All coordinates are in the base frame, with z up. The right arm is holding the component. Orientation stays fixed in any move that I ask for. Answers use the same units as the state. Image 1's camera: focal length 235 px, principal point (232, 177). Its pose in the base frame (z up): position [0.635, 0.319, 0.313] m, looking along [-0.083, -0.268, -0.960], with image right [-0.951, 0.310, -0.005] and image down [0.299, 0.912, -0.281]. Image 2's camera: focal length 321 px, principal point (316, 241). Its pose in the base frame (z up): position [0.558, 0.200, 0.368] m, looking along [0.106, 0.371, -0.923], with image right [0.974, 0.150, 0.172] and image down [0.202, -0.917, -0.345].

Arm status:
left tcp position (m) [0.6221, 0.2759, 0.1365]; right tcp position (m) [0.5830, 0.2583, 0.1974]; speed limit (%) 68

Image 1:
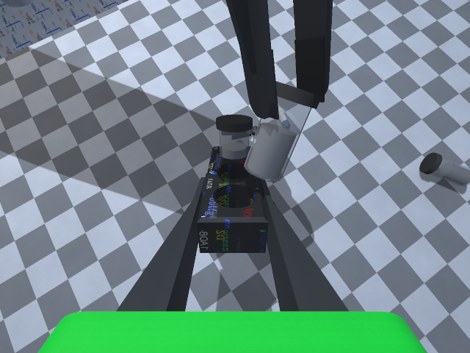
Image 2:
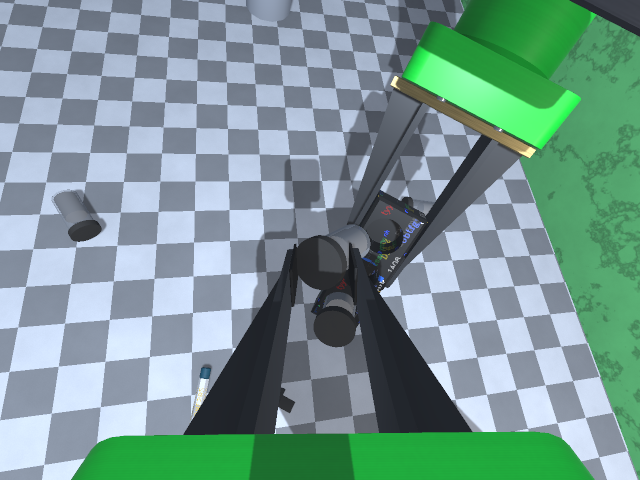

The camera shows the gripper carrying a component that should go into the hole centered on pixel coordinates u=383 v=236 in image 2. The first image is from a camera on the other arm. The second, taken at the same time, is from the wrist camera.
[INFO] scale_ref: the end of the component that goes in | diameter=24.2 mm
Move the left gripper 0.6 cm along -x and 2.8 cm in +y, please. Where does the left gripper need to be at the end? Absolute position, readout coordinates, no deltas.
[0.6161, 0.3039, 0.1365]

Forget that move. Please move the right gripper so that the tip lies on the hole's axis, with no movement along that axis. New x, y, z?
[0.6014, 0.2599, 0.2047]

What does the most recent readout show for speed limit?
68%
